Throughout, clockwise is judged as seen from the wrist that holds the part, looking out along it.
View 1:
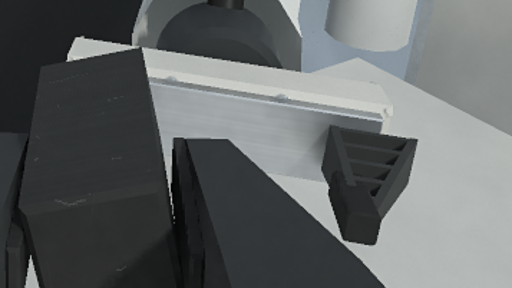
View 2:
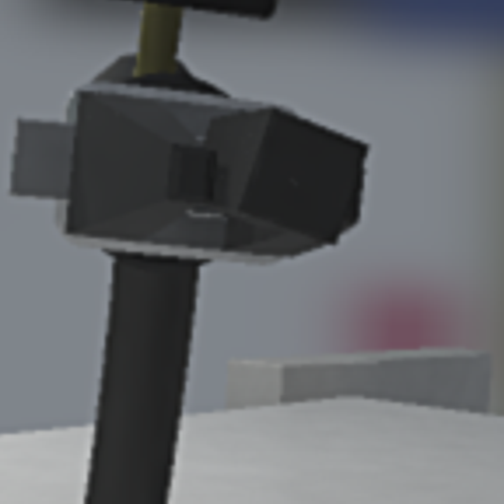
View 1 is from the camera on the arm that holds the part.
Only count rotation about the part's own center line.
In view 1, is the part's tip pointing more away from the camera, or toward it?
Away
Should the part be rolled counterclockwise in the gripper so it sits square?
No
